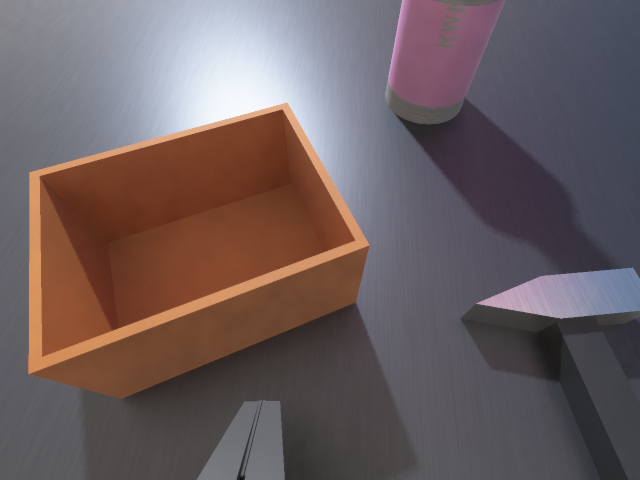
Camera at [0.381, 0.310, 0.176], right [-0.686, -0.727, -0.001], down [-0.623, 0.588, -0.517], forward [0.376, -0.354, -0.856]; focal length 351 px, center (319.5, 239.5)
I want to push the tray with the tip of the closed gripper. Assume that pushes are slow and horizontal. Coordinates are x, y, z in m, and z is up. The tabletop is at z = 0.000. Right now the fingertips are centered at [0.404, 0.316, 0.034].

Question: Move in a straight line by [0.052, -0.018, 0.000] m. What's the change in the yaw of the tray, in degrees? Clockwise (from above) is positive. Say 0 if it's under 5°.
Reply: 0

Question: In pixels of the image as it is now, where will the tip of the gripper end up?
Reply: [221, 286]
